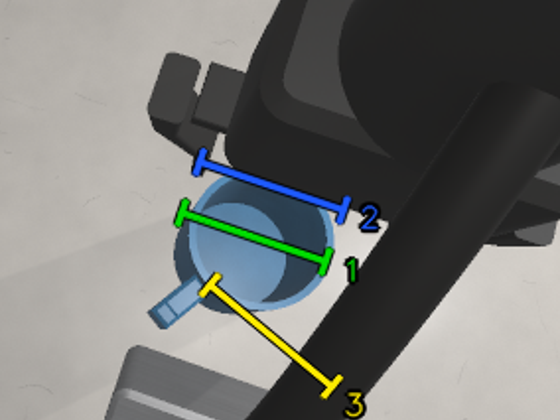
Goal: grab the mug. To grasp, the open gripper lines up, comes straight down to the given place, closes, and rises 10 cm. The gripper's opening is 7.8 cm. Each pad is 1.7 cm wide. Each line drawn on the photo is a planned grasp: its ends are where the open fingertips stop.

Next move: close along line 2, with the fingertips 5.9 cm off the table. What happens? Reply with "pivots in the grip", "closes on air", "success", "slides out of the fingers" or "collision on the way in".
slides out of the fingers
